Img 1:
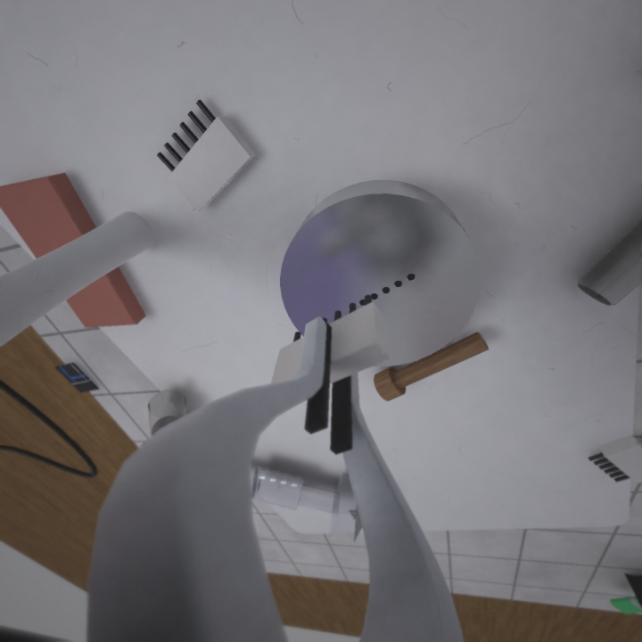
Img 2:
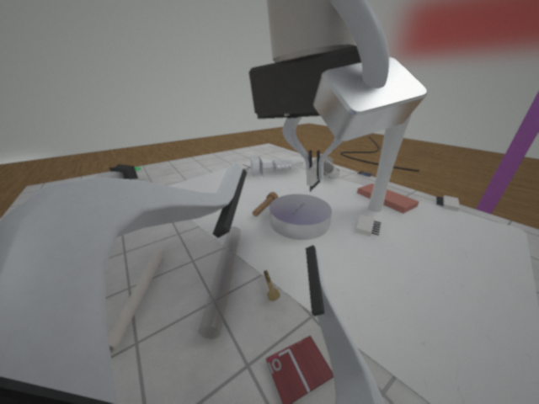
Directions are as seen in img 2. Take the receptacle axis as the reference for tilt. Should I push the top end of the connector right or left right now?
Right

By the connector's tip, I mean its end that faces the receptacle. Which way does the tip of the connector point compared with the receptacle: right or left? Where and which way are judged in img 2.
Right

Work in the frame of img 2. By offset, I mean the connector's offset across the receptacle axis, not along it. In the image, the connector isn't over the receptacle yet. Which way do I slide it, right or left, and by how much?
Left, 16.5 mm

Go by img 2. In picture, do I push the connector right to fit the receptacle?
No

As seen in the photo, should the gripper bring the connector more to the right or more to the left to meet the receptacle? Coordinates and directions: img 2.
It should bring it more to the left.
